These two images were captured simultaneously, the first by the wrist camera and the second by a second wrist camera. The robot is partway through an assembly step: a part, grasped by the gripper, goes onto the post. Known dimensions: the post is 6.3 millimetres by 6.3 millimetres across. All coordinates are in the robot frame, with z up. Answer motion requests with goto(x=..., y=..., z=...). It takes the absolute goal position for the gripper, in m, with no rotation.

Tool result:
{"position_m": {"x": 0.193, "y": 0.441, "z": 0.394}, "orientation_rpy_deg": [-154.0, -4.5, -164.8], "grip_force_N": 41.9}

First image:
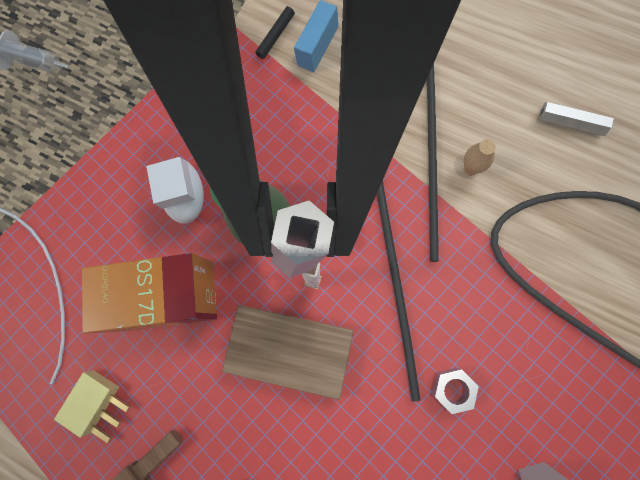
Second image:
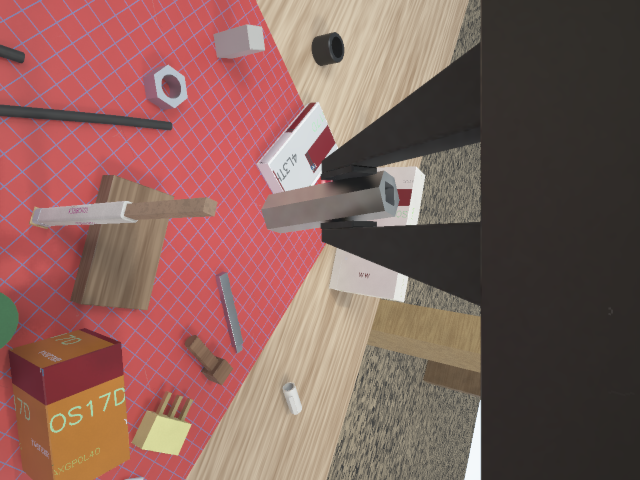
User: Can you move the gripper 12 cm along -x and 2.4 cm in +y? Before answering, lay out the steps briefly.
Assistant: Now at {"x": 0.193, "y": 0.441, "z": 0.394}
Move by {"x": -0.120, "y": 0.024, "z": 0.000}
x: 0.193 - 0.120 = 0.073
y: 0.441 + 0.024 = 0.465
z: 0.394 + 0.000 = 0.394
So: goto(x=0.073, y=0.465, z=0.394)
